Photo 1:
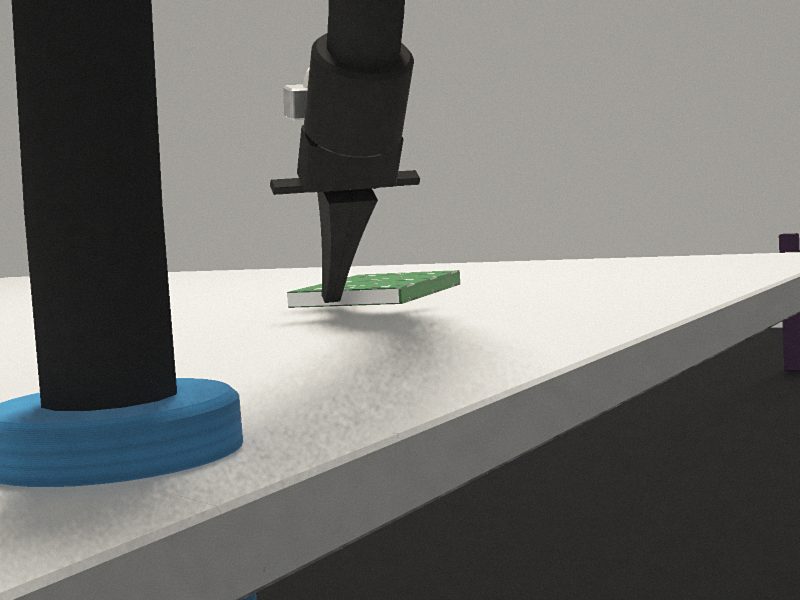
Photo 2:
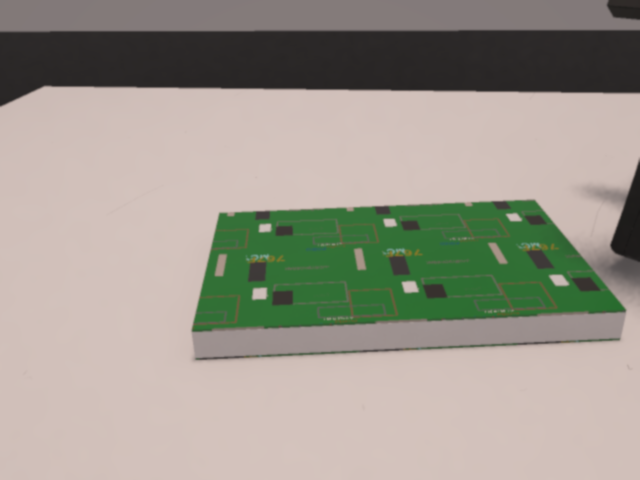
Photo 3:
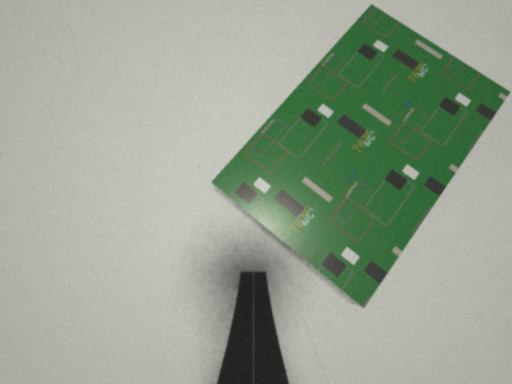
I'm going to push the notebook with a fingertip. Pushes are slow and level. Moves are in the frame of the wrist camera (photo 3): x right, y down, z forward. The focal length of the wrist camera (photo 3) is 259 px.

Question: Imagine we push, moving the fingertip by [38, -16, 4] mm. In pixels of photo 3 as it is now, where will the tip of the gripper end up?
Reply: [328, 241]

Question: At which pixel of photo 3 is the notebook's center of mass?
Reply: [363, 139]

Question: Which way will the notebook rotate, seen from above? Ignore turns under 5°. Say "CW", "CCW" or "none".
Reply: CCW
